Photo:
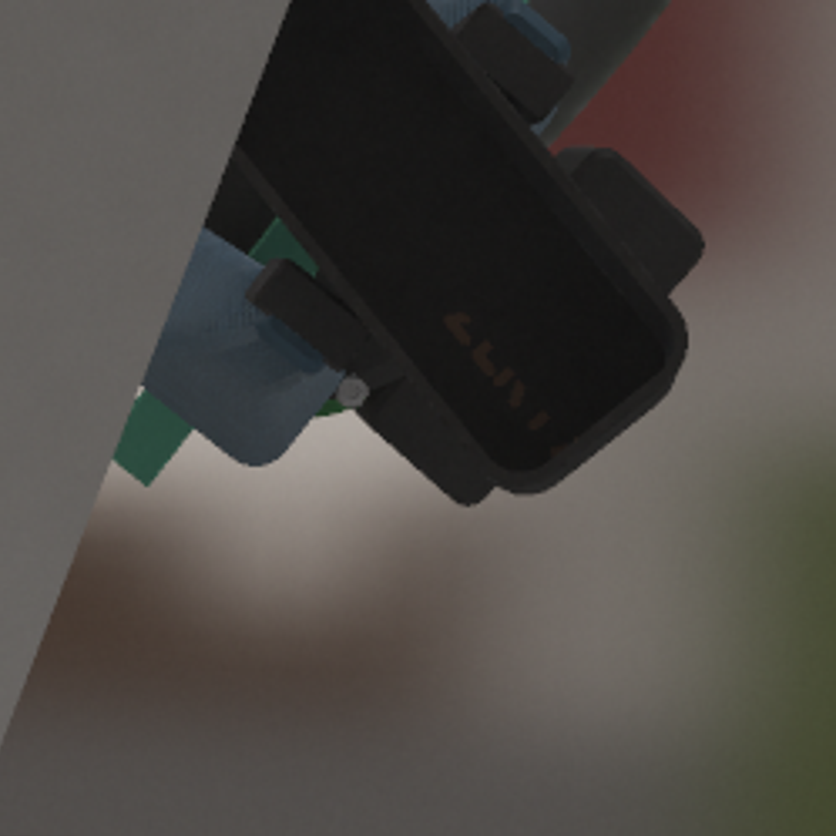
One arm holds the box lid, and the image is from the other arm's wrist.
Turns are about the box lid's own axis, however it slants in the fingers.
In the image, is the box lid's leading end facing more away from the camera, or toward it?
Toward

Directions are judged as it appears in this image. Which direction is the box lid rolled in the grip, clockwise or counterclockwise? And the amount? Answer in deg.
Clockwise, 12°

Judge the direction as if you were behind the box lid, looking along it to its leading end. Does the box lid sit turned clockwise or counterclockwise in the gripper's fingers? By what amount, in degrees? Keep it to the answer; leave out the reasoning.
Counterclockwise, 12°
